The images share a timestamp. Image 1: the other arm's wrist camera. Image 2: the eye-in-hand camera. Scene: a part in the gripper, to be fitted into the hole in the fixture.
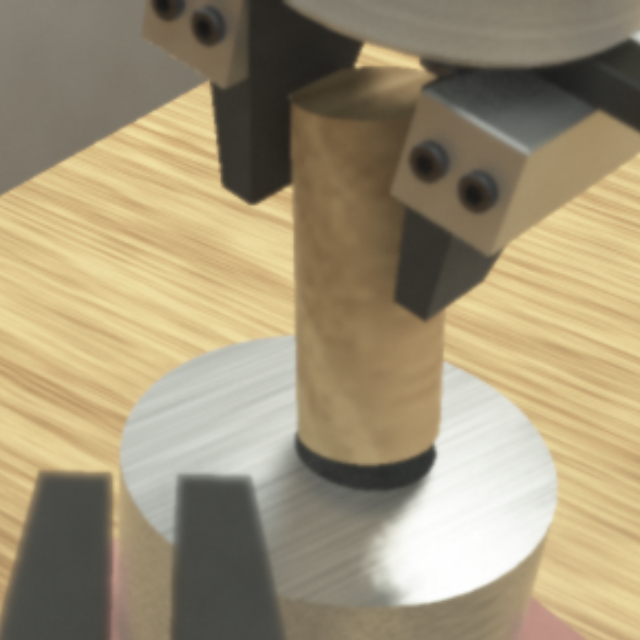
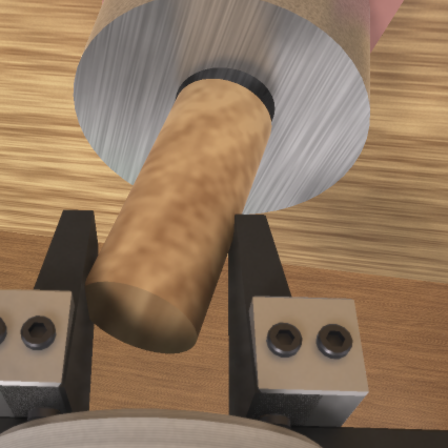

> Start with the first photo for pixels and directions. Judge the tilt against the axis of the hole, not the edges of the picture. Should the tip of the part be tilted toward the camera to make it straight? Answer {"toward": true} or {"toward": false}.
{"toward": false}

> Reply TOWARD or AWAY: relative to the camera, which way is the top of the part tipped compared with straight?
AWAY

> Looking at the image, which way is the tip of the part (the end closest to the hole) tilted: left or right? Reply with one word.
right

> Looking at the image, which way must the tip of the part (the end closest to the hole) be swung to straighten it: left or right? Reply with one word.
left
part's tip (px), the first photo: (368, 426)
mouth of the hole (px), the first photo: (365, 446)
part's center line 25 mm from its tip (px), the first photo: (369, 295)
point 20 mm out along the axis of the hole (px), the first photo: (380, 351)
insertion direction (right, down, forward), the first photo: [-0.02, 0.75, 0.66]
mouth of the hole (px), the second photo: (224, 107)
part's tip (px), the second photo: (222, 119)
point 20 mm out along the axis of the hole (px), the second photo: (213, 166)
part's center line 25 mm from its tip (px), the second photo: (190, 193)
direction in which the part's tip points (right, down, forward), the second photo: [0.34, -0.76, 0.55]
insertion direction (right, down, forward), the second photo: [0.19, -0.80, 0.57]
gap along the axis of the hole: 4 mm
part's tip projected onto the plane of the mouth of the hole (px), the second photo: (224, 107)
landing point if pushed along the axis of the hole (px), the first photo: (365, 446)

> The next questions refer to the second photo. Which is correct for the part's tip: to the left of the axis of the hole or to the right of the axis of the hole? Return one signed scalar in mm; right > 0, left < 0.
0
